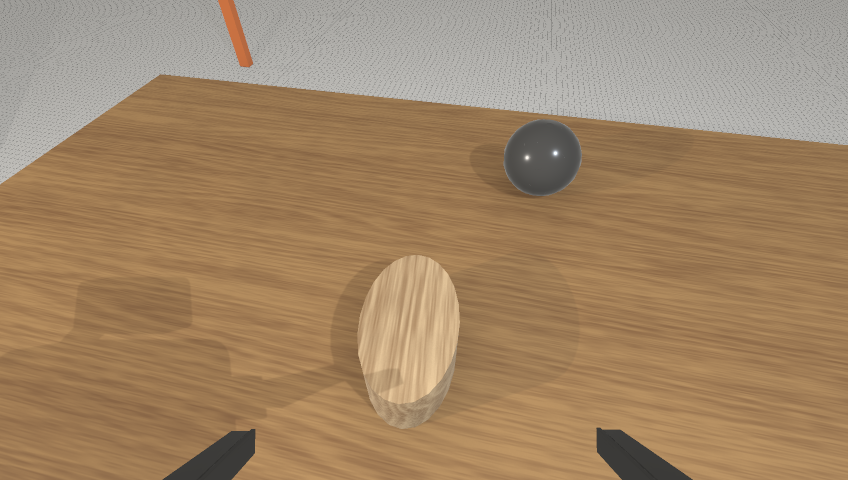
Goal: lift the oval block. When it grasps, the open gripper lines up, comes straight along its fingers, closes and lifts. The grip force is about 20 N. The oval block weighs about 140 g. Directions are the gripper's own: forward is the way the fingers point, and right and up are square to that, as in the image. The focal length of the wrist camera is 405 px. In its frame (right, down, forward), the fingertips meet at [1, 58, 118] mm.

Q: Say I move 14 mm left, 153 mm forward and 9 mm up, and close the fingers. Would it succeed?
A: Yes

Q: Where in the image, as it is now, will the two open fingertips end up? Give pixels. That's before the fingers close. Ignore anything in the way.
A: [330, 326] and [478, 325]
